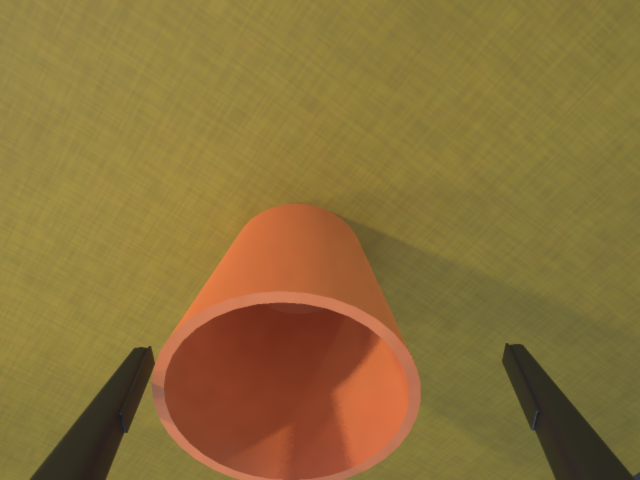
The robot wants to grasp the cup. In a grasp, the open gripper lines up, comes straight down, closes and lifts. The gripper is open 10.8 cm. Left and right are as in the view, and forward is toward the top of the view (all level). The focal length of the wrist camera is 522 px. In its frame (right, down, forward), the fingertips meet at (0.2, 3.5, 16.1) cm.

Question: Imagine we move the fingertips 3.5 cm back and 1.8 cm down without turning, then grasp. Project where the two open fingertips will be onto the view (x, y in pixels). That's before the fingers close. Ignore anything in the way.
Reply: (182, 392) and (472, 390)

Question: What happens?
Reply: It slips out as the fingers close.
